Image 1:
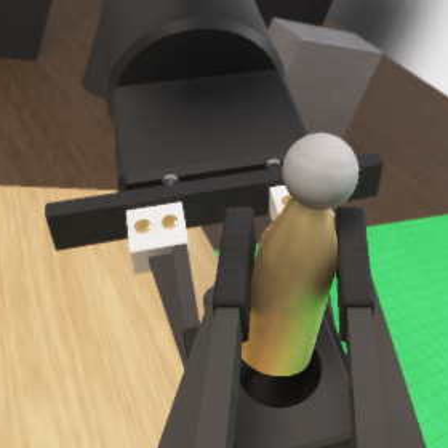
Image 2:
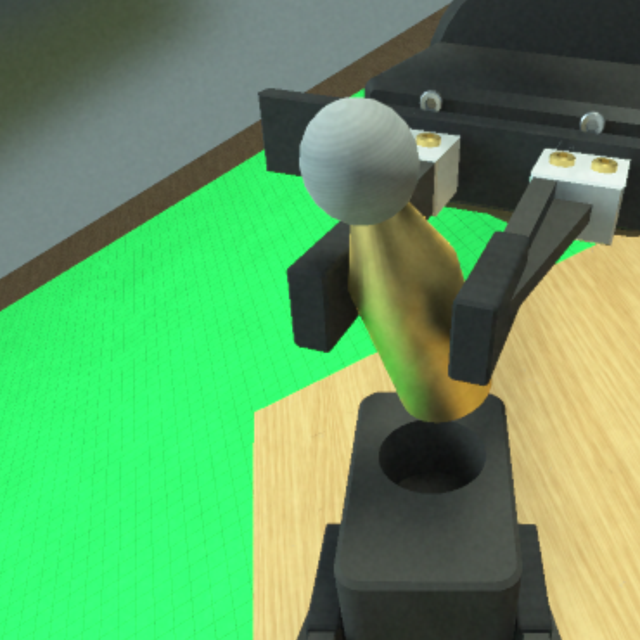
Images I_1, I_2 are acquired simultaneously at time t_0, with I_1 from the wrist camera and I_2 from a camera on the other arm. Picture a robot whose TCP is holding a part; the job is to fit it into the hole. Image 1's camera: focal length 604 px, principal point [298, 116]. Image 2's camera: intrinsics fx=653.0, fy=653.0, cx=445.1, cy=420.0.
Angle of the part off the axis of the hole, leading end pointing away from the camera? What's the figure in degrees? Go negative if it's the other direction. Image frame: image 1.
-14
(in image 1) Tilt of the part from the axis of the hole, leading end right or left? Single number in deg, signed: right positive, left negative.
-11
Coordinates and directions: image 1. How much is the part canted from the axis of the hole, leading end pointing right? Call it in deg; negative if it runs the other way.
-11
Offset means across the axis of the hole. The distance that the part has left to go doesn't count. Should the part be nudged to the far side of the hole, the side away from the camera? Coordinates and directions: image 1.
Yes
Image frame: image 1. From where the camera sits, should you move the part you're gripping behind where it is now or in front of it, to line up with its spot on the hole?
Behind
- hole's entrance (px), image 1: [279, 367]
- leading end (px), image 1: [273, 349]
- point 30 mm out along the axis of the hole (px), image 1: [281, 275]
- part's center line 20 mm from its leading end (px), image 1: [294, 267]
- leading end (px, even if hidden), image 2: [446, 386]
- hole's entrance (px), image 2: [432, 454]
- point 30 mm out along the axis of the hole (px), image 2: [430, 303]
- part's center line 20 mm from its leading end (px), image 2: [411, 296]
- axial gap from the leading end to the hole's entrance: 12 mm
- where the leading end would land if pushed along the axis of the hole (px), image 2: [446, 440]
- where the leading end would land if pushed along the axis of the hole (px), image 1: [272, 383]
